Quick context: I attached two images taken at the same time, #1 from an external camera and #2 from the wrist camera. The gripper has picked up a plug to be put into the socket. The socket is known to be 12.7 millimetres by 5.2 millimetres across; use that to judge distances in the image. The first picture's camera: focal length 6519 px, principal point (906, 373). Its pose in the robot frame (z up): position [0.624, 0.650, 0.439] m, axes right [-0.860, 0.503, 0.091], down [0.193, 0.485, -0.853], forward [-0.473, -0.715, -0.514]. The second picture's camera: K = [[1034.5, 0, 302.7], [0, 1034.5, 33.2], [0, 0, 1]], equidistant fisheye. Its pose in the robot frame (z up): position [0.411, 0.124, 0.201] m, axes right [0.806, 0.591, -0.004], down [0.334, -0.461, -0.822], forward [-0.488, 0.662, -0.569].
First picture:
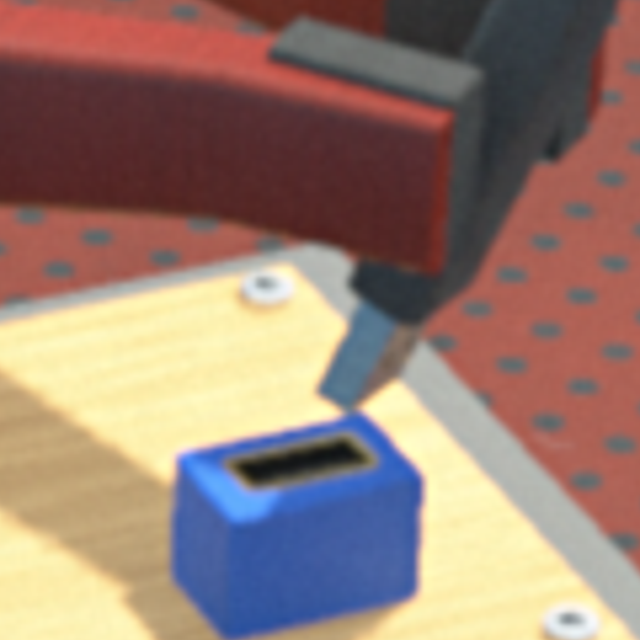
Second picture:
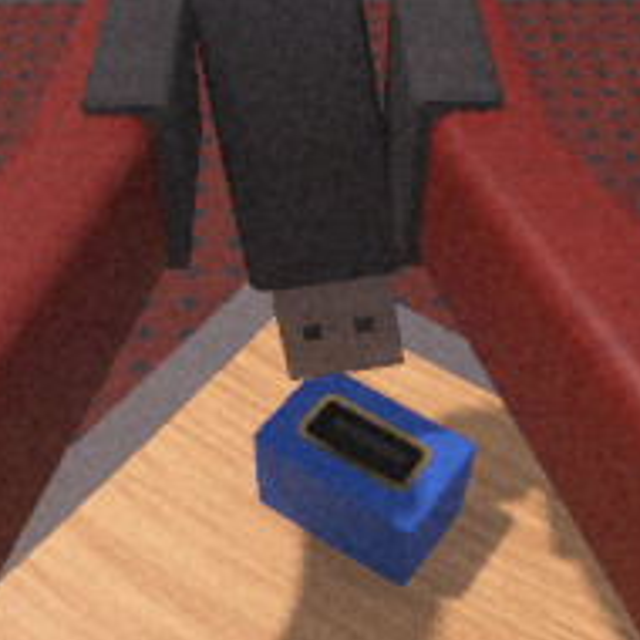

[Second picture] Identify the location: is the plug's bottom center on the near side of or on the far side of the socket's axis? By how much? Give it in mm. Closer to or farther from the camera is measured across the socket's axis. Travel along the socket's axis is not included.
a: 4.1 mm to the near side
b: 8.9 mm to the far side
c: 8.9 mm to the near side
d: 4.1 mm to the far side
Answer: d
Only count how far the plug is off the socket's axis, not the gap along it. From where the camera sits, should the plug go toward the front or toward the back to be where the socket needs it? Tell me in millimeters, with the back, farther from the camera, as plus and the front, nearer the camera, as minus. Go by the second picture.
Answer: -4.1 mm
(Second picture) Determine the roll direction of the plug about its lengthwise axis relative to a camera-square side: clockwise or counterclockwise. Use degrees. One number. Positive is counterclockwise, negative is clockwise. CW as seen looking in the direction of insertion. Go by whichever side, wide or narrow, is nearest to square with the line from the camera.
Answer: -4.6
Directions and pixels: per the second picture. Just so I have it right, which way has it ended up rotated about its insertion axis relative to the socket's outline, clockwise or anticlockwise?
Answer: Anticlockwise
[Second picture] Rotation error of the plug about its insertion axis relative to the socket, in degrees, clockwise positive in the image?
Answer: -37.2
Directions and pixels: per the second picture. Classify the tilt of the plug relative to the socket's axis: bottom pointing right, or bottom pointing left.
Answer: Right
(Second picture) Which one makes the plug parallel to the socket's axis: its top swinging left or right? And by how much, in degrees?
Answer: 11.3° right
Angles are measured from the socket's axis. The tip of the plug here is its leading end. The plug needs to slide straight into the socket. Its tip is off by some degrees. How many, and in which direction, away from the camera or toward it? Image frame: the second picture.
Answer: 18.3 degrees, toward the camera.
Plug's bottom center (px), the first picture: (355, 386)
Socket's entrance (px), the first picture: (300, 463)
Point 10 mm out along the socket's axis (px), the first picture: (305, 374)
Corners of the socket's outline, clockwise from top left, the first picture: (228, 462), (348, 436), (372, 463), (252, 490)
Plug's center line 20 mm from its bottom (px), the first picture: (442, 220)
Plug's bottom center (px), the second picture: (346, 362)
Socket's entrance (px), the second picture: (364, 441)
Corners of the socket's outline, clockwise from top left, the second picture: (330, 398), (427, 452), (400, 486), (303, 429)
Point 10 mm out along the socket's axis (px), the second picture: (368, 389)
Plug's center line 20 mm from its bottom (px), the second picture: (314, 193)
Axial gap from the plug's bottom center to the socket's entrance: 8.9 mm
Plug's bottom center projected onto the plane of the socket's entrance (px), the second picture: (344, 409)
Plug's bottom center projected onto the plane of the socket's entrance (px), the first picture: (350, 465)
